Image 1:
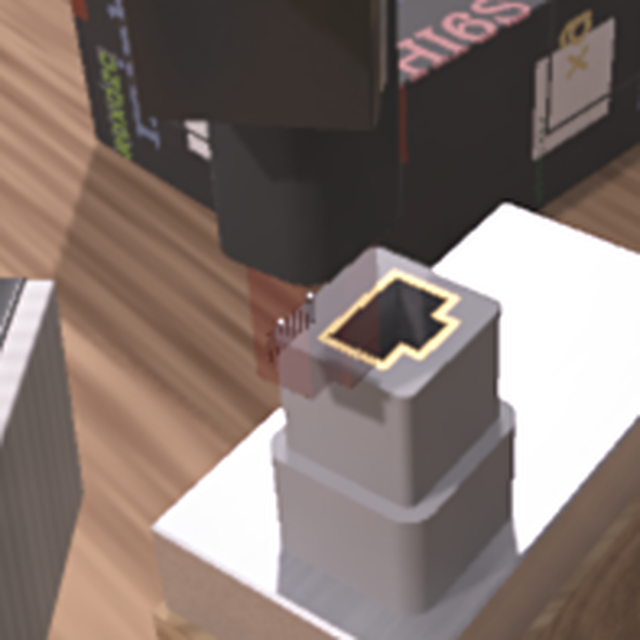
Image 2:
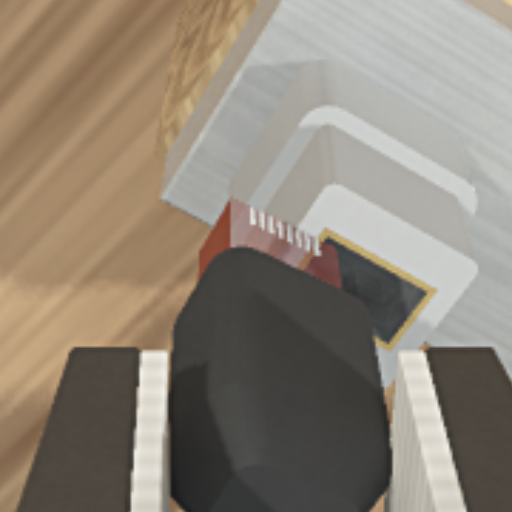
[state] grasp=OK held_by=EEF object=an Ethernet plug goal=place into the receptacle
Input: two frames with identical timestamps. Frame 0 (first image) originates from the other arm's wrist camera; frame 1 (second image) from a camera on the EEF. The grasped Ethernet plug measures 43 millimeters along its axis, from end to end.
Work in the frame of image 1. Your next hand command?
Turn the Ethernet plug 3 deg clockwise, as seen from its back end. Move the Ethernet plug 0.73 cm right and 0.84 cm farther from the camera. Then guide it straight in.
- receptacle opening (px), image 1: (389, 318)
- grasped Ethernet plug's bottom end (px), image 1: (319, 356)
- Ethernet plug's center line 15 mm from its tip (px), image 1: (311, 232)
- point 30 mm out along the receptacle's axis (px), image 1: (379, 65)
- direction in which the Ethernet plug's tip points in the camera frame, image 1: [0.03, 0.77, 0.64]
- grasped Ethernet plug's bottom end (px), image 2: (267, 248)
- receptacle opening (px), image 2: (358, 291)
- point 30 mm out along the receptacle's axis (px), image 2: (379, 461)
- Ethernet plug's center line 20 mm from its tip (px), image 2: (272, 354)
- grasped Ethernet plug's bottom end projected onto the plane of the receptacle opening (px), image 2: (267, 236)
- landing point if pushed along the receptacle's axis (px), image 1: (320, 376)
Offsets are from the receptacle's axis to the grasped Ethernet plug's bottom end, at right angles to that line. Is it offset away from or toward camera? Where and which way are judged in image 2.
Toward
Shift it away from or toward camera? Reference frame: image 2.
Away
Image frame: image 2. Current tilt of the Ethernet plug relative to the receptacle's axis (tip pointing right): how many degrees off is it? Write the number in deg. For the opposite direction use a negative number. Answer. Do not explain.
-1
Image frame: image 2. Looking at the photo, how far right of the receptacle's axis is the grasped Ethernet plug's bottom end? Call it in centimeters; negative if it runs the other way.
-0.87
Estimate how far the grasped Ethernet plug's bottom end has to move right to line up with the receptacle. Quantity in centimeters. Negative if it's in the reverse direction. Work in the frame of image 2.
+0.87
